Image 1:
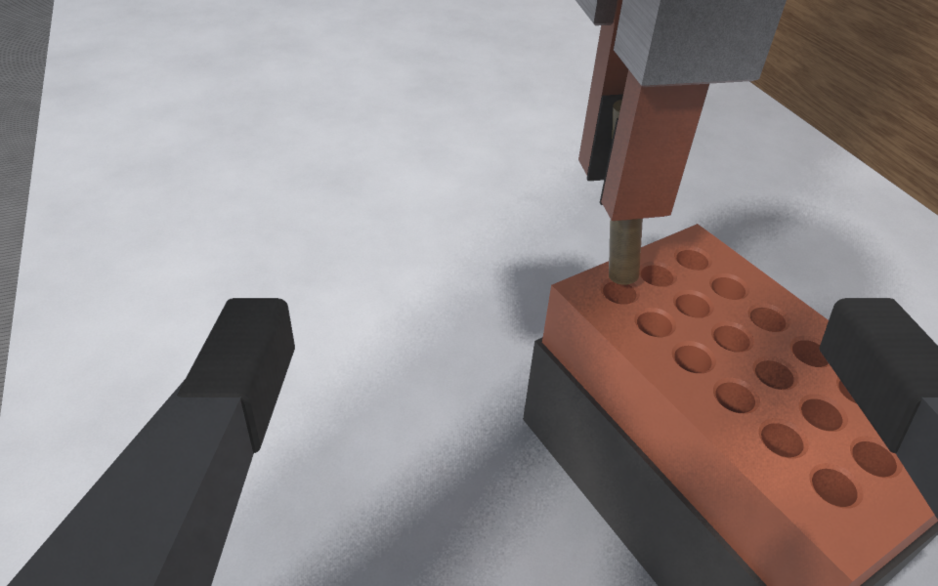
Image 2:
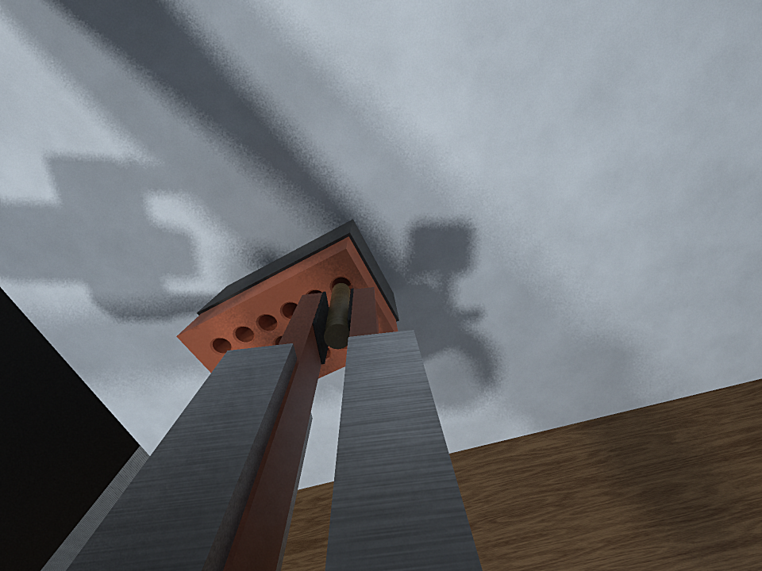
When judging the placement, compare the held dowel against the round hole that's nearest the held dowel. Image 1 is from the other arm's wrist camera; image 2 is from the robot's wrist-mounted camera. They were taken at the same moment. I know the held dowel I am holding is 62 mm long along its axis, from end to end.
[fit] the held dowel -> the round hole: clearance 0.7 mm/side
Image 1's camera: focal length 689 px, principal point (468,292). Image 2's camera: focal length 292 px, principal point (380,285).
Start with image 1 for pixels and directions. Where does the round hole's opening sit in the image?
(620,290)
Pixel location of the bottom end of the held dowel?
(623,275)
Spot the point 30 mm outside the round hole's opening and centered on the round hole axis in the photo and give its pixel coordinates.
(637,221)
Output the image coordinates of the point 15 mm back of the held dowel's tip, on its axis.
(625,239)
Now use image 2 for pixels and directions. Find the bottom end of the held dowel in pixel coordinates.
(341,291)
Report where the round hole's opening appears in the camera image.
(341,286)
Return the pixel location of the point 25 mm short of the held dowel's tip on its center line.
(340,305)
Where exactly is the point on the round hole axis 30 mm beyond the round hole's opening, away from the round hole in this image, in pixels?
(336,310)
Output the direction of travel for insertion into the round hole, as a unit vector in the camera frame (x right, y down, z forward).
[-0.05, -0.39, 0.92]
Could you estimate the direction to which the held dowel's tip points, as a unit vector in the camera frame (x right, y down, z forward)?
[-0.11, -0.25, 0.96]
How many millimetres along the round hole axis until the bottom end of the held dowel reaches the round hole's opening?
7 mm
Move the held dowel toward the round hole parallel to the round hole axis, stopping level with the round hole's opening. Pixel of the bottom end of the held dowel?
(342,286)
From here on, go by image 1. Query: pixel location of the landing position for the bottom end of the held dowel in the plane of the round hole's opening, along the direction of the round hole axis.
(620,289)
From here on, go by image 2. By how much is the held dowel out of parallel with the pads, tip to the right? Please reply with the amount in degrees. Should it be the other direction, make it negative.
-4
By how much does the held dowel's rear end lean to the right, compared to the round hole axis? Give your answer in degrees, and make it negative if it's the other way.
+2
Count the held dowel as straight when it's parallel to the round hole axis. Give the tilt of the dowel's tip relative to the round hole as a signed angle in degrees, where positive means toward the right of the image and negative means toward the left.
-2°
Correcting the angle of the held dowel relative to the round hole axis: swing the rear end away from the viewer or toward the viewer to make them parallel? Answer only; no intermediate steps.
away
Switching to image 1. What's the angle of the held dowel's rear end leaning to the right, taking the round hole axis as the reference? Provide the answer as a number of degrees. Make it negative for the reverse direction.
-9
